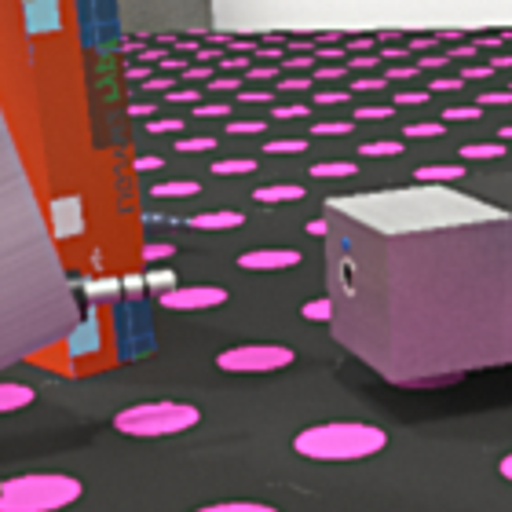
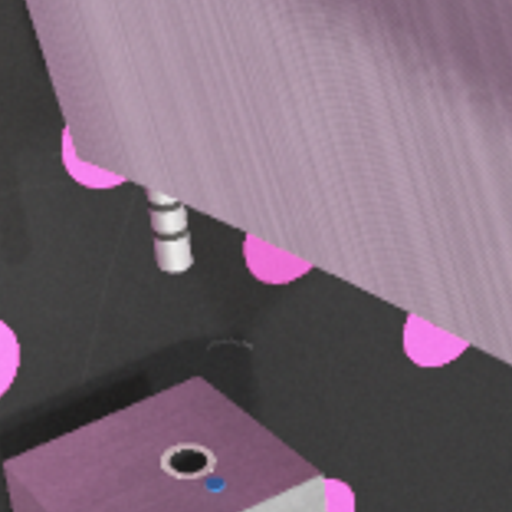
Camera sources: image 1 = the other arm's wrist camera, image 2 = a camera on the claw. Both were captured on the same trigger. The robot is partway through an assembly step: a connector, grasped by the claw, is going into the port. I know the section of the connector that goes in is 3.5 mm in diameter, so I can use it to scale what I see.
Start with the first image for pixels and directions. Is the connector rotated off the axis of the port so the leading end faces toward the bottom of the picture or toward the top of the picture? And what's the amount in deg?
0.0°
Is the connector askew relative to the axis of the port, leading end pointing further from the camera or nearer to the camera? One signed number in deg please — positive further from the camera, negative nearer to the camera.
0.0
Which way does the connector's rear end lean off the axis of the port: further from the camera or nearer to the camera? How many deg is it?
0.0°
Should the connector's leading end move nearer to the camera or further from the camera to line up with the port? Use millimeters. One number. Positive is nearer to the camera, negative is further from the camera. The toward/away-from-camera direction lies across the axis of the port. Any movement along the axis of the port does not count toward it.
-0.5
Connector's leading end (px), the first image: (174, 282)
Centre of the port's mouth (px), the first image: (348, 276)
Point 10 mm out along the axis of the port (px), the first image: (287, 285)
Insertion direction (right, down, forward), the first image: [0.95, -0.19, 0.26]
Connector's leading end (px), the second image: (175, 266)
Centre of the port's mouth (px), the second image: (187, 461)
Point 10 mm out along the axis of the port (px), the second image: (177, 389)
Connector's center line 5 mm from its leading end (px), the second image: (169, 226)
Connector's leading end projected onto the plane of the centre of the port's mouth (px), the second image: (205, 474)
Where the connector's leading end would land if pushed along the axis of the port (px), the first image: (347, 257)
